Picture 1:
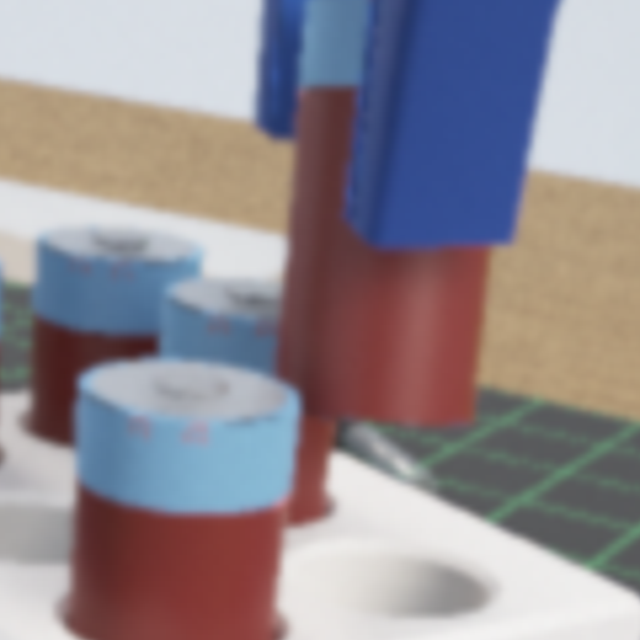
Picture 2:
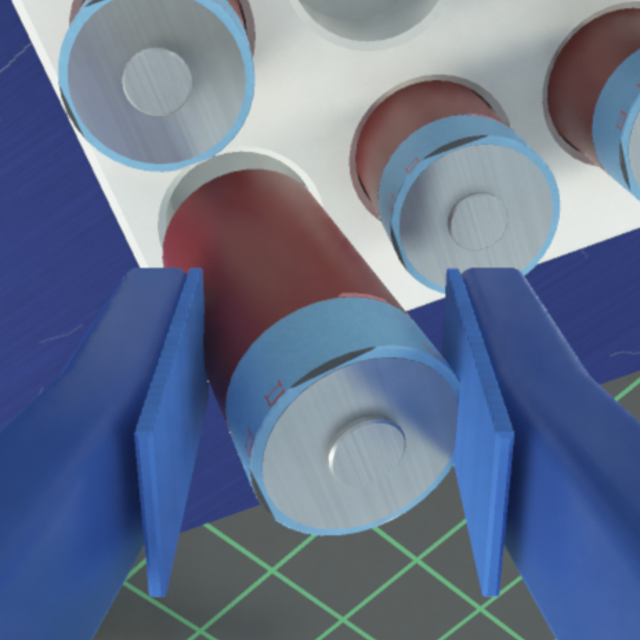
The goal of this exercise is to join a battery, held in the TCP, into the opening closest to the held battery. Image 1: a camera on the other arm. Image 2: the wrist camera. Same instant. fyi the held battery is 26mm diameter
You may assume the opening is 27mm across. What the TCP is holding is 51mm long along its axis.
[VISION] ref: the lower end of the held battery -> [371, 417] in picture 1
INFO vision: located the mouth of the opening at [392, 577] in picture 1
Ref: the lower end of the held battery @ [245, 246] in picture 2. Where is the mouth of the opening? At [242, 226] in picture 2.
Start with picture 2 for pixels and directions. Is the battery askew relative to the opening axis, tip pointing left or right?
left
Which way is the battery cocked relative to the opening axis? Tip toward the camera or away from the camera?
toward
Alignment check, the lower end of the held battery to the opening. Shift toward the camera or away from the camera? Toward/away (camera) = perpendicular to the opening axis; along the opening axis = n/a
away
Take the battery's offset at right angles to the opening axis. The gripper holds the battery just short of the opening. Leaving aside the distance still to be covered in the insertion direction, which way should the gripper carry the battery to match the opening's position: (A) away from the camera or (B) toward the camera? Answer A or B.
A
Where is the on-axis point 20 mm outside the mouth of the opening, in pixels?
[248, 274]
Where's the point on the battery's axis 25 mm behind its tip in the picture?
[295, 330]
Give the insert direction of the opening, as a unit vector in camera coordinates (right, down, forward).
[-0.13, -0.43, 0.90]
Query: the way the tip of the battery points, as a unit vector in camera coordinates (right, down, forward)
[-0.33, -0.46, 0.82]
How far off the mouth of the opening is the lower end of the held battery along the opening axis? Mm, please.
22 mm
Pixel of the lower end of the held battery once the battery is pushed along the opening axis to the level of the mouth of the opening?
[239, 195]
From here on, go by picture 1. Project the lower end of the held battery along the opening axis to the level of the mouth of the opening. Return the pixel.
[352, 579]
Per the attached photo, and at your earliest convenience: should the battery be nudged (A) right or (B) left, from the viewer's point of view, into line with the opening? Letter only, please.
A
